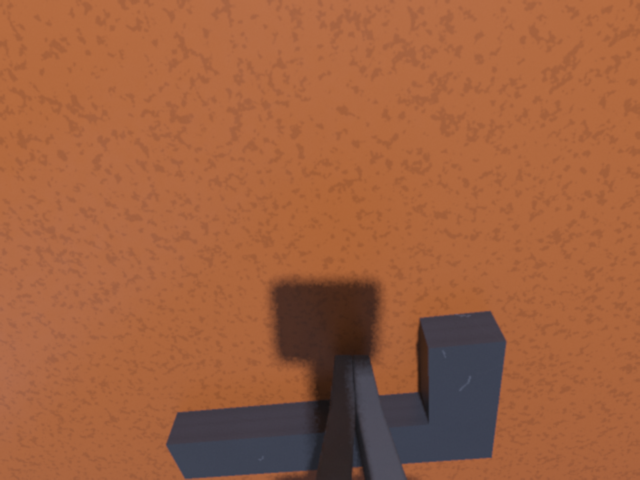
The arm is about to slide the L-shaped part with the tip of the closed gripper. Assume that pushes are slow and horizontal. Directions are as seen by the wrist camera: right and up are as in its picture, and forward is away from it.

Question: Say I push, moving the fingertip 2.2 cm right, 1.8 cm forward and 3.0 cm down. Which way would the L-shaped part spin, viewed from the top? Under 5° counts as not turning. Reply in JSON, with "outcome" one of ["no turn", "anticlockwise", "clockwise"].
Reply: {"outcome": "clockwise"}
